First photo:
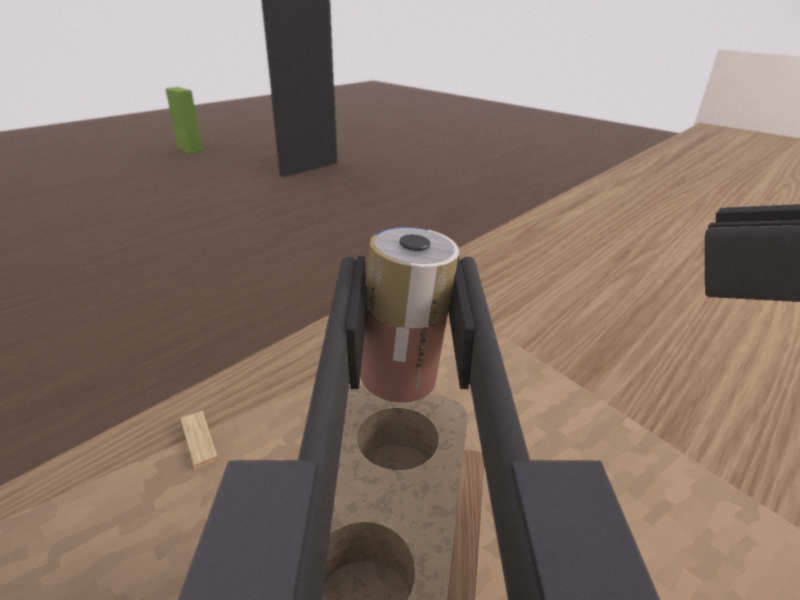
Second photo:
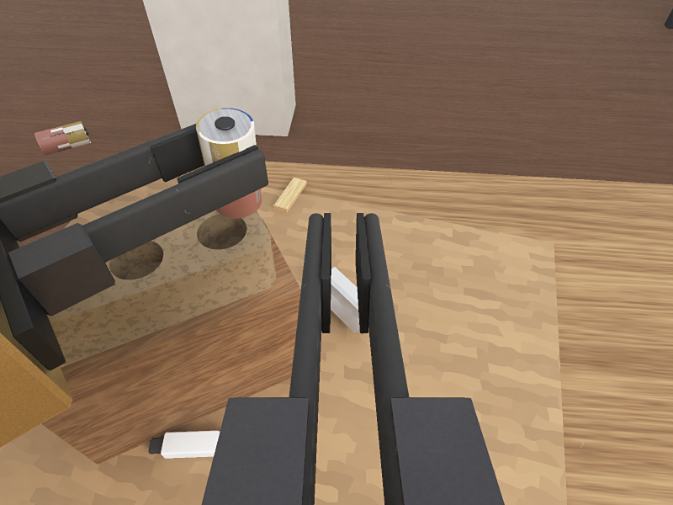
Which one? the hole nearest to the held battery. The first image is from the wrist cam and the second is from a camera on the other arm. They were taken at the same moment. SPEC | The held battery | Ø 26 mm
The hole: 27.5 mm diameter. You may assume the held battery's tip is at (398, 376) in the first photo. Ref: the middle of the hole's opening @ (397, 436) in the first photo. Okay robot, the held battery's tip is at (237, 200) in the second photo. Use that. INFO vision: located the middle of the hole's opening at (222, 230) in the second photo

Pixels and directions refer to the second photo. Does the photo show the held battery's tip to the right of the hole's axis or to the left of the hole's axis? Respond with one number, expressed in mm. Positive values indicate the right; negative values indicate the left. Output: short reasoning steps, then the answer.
Lower end at (237, 200), hole at (222, 230)
Gap along the axis ≈ 15.1 mm
Pushed straight in, it lands at (242, 220)
Its miss has a component of 22.1 px to the right
Scale that way ≈ 1.82 px/mm
Offset = 22.1 / 1.82 = 12.1 mm
So: 12.1
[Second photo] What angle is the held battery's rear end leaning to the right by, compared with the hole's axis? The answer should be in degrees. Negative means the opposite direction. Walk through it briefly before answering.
Lower end at (237, 200)
50 mm back along its center line: (225, 124)
If it were straight, that would be at (220, 120)
The difference has a component of 3.6 px to the right
At about 2.23 px/mm, that's 3.6 / 2.23 = 1.6 mm
Its rear end leans asin(1.6 / 50) = 2° that way, so its lower end points to the left
So: 2
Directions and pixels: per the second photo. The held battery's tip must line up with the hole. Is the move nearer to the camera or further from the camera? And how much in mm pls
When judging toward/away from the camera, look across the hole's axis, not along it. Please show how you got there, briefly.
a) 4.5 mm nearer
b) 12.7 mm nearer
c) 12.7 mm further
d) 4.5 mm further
The second photo: lower end at (237, 200), hole at (222, 230)
The first photo: lower end at (398, 376), hole at (397, 436)
Let g be the gap along the axis, d the offset away from the second photo's camera, and s the offset to the right in the second photo
s ≈ 12.2 mm
In the second photo it looks 13.6 mm out along the axis: 0.7 g + 0.71 d - 0.02 s = 13.6
In the first photo it looks -0.5 mm across the axis (right is positive): -0.95 d + 0.31 s = -0.5
Solving: g = 15.2 mm, d = 4.5 mm
So: a
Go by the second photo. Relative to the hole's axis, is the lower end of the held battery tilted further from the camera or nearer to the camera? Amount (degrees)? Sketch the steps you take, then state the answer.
Lower end at (237, 200)
50 mm back along its center line: (225, 124)
If it were straight, that would be at (220, 120)
The difference has a component of 4.2 px nearer to the camera
At about 1.25 px/mm, that's 4.2 / 1.25 = 3.4 mm
Its rear end leans asin(3.4 / 50) = 4° that way, so its lower end points further from the camera
So: 4 degrees further
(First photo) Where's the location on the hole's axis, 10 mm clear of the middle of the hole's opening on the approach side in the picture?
(398, 415)
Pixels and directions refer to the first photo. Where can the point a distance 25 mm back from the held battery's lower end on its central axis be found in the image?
(405, 316)
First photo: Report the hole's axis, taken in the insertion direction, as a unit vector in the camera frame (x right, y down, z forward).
[-0.02, 0.85, 0.53]
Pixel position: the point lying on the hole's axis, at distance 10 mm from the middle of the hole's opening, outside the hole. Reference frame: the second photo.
(218, 218)
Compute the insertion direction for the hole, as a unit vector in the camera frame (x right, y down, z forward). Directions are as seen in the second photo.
[-0.01, 0.65, 0.76]
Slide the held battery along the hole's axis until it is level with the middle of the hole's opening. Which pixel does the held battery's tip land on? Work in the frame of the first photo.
(397, 409)
